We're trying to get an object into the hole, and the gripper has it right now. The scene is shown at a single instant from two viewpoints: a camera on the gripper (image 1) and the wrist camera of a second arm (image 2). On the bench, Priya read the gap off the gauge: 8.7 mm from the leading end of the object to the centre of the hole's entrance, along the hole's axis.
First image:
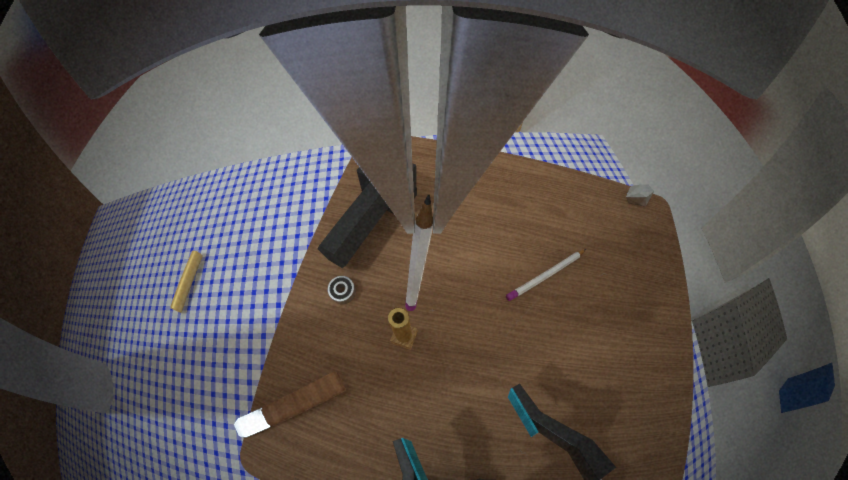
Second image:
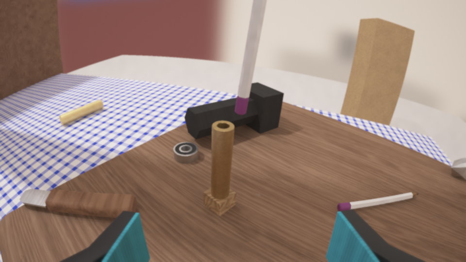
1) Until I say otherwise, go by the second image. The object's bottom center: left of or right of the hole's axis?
Right
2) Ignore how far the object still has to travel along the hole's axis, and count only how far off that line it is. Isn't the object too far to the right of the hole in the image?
Yes
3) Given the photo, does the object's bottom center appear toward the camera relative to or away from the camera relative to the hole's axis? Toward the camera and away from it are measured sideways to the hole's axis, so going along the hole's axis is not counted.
Away
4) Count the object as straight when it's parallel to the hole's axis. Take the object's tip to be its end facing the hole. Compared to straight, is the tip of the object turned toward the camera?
No
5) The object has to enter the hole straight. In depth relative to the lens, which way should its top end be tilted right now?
Away from the lens
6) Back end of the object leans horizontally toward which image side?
Right
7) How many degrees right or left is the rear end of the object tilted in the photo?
4.5° right.
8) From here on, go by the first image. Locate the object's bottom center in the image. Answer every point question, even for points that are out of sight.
[410, 306]
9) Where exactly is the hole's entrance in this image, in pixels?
[398, 317]
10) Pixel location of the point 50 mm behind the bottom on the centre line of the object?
[415, 277]
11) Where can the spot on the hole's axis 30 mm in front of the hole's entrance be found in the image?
[394, 305]
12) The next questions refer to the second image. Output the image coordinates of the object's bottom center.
[240, 112]
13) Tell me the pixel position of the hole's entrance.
[223, 125]
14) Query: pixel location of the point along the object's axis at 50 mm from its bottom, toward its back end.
[254, 33]
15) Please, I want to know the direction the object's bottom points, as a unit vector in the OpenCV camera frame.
[-0.14, 0.85, 0.51]
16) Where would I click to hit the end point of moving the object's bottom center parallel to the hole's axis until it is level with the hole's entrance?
[239, 125]
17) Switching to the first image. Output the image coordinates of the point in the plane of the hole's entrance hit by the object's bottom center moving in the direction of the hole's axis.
[411, 309]
